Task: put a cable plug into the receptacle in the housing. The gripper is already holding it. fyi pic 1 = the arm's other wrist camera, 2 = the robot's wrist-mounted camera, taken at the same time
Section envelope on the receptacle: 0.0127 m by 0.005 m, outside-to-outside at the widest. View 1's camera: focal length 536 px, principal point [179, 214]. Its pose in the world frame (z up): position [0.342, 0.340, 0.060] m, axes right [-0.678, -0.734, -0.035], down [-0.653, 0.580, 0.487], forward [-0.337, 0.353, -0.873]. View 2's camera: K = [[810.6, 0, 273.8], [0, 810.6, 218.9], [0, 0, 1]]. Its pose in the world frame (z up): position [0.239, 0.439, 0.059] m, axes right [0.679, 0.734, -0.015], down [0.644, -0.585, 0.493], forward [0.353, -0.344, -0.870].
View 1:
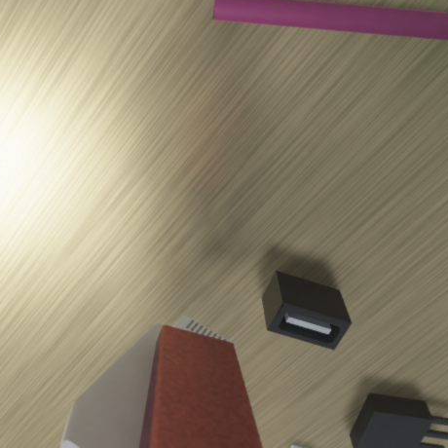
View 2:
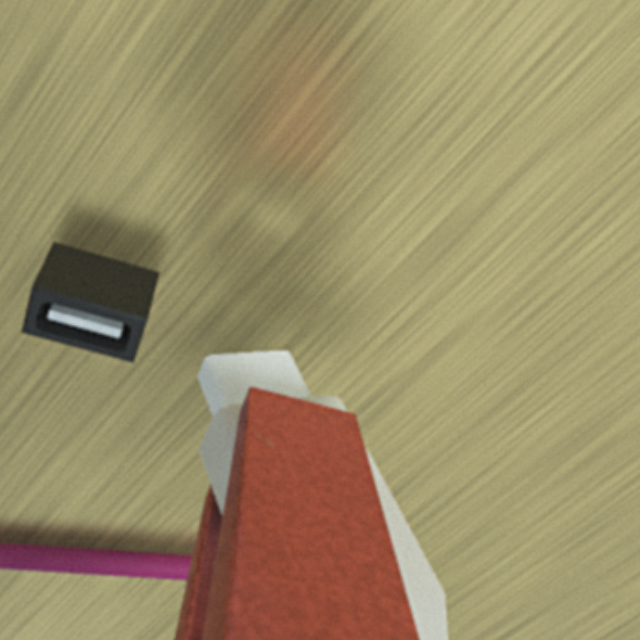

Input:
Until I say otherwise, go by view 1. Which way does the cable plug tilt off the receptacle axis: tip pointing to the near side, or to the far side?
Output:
Far side

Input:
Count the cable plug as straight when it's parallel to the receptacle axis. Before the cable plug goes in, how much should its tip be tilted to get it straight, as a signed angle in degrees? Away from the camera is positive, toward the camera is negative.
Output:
-17°

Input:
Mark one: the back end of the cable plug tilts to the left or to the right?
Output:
left

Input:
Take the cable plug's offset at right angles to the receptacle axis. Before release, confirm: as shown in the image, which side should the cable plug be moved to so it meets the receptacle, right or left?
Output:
Right

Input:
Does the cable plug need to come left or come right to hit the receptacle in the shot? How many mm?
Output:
Right, 21.2 mm

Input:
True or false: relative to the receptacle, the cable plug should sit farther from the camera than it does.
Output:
True

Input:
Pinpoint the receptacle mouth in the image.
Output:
[309, 328]

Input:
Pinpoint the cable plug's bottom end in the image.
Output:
[206, 337]

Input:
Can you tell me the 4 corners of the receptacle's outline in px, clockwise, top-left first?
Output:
[286, 311], [342, 327], [331, 344], [276, 328]

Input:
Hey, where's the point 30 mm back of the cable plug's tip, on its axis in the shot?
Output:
[134, 426]

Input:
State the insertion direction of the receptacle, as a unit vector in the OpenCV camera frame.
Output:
[0.03, -0.49, 0.87]

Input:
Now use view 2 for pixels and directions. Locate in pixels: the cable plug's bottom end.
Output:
[243, 363]

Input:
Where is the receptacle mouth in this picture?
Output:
[83, 327]

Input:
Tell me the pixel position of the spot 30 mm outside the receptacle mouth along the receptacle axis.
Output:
[19, 505]

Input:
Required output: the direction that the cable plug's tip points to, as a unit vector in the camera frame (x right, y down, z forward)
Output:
[-0.36, -0.63, 0.69]

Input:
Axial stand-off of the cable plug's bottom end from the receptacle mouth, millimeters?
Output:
5.3 mm

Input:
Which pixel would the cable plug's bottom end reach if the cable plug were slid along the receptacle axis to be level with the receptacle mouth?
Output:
[245, 338]

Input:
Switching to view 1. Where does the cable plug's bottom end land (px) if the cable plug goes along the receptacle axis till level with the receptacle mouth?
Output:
[206, 320]

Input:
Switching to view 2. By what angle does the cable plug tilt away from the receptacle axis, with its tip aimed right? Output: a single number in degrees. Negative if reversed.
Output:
-24
